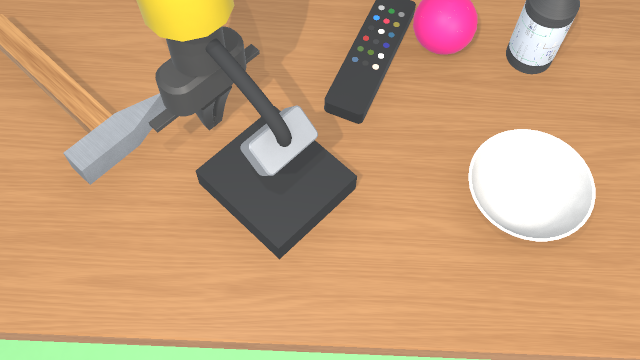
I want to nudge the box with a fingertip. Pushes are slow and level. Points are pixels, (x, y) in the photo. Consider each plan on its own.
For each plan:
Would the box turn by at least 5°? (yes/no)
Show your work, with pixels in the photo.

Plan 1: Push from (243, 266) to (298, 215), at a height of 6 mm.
Center of mass: (276, 179)
Looking along the push, its line passes 40 mm right of the center of mass.
Pushing on the right turns it counterclockwise.
Answer: yes

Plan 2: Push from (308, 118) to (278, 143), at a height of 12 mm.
Center of mass: (276, 179)
Looking along the push, its line passes 29 mm right of the center of mass.
Pushing on the right turns it counterclockwise.
Answer: yes
